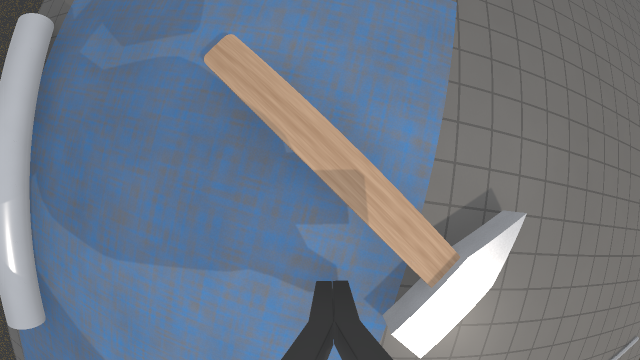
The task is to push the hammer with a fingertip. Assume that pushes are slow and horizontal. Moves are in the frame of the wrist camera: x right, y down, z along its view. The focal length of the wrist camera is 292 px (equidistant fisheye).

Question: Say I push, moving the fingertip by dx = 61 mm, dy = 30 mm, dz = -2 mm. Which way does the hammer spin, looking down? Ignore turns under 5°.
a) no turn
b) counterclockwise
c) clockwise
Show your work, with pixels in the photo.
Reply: The push goes from (332, 292) to (453, 338).
In the photo, it goes mostly right.
The center of mass is at (440, 275).
The push's line passes below the center of mass.
Pushing right, below the center of mass, turns it counterclockwise.
Answer: b
